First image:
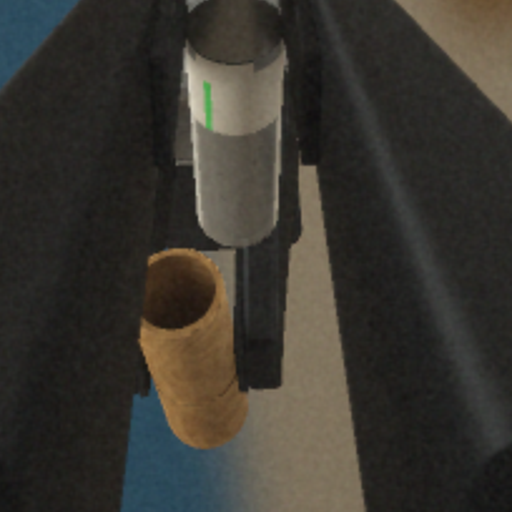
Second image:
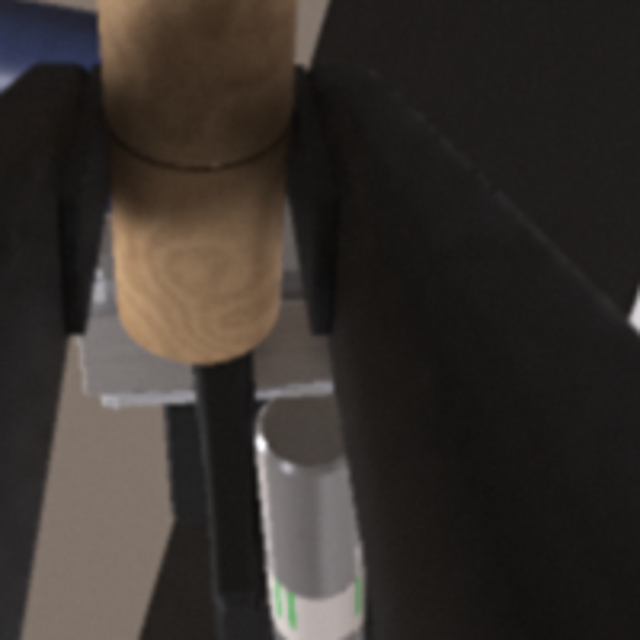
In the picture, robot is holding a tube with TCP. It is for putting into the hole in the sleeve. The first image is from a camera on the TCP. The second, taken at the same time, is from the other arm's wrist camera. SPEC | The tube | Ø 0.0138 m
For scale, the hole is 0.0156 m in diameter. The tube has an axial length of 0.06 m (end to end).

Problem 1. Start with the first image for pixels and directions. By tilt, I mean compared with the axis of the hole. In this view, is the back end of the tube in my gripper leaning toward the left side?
No

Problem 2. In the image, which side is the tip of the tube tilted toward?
Left
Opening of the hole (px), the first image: (174, 290)
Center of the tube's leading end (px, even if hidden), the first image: (237, 215)
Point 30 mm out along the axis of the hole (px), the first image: (148, 197)
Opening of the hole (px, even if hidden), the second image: (198, 302)
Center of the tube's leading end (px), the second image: (308, 425)
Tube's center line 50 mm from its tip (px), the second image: (318, 625)
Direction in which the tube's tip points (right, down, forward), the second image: [-0.09, -0.78, -0.61]
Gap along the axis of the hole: 22 mm
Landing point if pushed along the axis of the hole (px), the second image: (320, 308)
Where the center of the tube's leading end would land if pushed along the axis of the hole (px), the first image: (249, 281)

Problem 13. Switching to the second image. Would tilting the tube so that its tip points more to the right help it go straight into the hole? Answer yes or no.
yes

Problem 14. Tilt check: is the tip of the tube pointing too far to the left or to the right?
left
